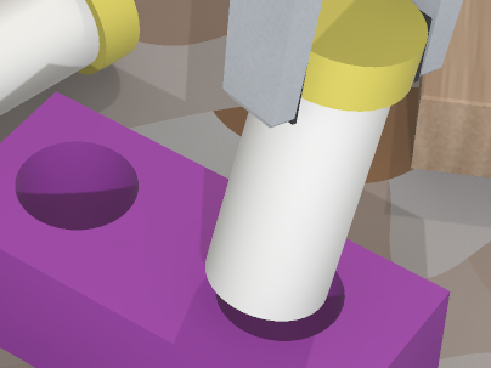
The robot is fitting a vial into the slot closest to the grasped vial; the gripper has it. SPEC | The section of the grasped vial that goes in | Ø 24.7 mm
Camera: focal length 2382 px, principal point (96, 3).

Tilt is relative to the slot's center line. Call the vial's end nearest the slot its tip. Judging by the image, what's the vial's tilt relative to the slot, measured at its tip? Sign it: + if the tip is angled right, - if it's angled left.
-9°
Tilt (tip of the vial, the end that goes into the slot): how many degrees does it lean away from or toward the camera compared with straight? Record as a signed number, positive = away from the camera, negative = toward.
-6°
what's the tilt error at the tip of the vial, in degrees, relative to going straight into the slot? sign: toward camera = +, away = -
+6°
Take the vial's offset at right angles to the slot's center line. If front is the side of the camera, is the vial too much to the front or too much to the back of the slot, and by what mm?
Too much to the front, 0.8 mm.
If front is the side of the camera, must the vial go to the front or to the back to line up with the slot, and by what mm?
To the back, 0.8 mm.
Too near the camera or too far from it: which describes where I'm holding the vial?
Too near the camera.
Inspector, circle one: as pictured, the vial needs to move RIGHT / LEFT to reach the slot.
Right
